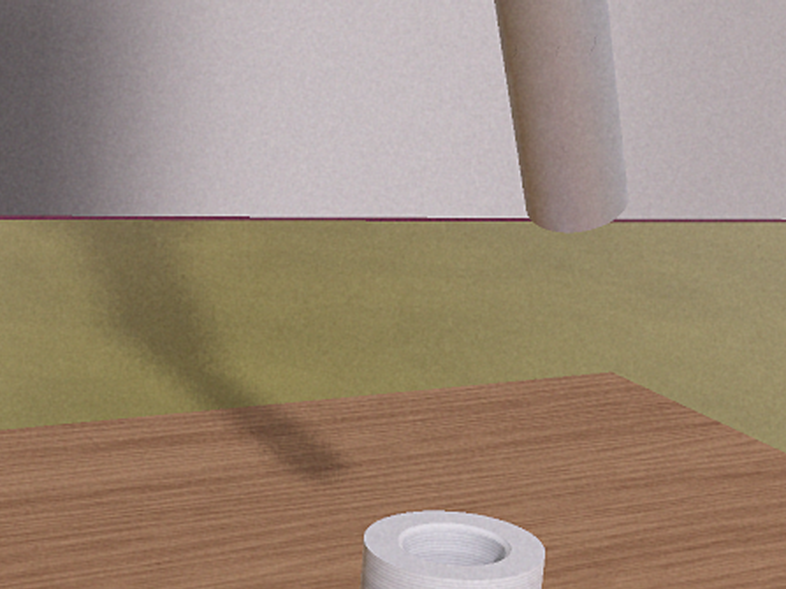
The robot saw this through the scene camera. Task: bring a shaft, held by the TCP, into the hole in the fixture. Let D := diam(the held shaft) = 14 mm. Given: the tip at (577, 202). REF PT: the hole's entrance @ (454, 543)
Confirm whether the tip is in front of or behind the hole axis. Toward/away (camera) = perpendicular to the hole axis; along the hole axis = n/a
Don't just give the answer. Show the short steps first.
Tip at (577, 202), hole at (454, 543)
Gap along the axis ≈ 46.9 mm
Pushed straight in, it lands at (542, 522)
Its miss has a component of 30.2 px away from the viewer
Scale that way ≈ 2.55 px/mm
Offset = 30.2 / 2.55 = 11.8 mm
Answer: Behind

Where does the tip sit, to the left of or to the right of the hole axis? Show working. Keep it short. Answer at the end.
Tip at (577, 202), hole at (454, 543)
Gap along the axis ≈ 46.9 mm
Pushed straight in, it lands at (542, 522)
Its miss has a component of 85.0 px to the right
Scale that way ≈ 7.06 px/mm
Offset = 85.0 / 7.06 = 12.0 mm
Answer: Right

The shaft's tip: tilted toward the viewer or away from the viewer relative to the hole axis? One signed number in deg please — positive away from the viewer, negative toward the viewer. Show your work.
If it were straight, the shaft would be seen about 80° from end-on
It's seen about 56° from end-on
Its back end leans 80 - 56 = 24° toward the viewer, so its tip points away from the viewer
Answer: 24

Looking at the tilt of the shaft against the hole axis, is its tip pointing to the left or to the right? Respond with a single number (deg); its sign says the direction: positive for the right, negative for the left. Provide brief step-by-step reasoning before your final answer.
Tip at (577, 202)
20 mm back along its center line: (560, 74)
If it were straight, that would be at (593, 53)
The difference has a component of 31.6 px to the left
At about 7.65 px/mm, that's 31.6 / 7.65 = 4.1 mm
Its back end leans asin(4.1 / 20) = 12° that way, so its tip points to the right
Answer: 12
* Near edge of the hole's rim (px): (451, 563)
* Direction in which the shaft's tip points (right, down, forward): [0.17, 0.75, 0.65]
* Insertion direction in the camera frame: [-0.08, 0.95, 0.31]
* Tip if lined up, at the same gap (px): (485, 210)
